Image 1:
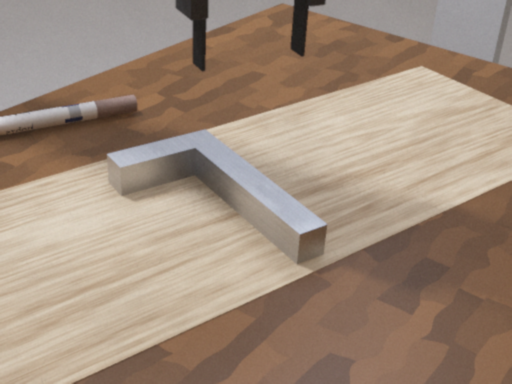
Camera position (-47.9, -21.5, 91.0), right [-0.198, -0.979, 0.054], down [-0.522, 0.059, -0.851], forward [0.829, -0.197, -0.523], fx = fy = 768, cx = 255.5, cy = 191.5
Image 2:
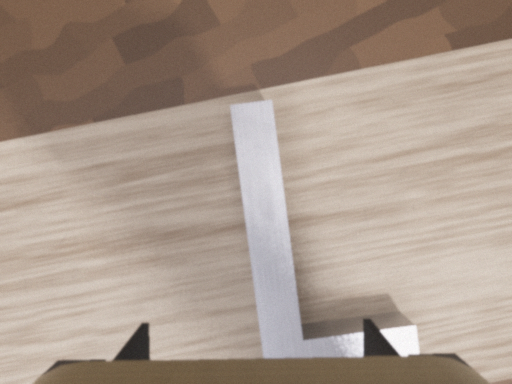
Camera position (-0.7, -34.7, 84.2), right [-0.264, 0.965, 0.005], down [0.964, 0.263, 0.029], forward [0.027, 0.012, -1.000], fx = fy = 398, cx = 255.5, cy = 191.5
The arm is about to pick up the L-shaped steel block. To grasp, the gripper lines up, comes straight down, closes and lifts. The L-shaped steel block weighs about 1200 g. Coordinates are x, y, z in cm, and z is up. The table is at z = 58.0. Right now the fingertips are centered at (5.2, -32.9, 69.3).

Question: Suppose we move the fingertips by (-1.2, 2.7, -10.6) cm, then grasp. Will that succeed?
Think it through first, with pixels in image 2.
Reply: Open fingertips: (238, 269) and (363, 267)
Their height above the table: 0.7 cm
Way in: clear.
The fingers overlap it by 1.9 cm from their tips.
Width at the pads: 2.5 cm
Once gripped, the pads press on it head-on.
Weight: about 1200 g
Center of mass: (294, 270), 1.3 cm horizontally from the middle of where it's gripped
The pads can hold that.
Answer: Yes.
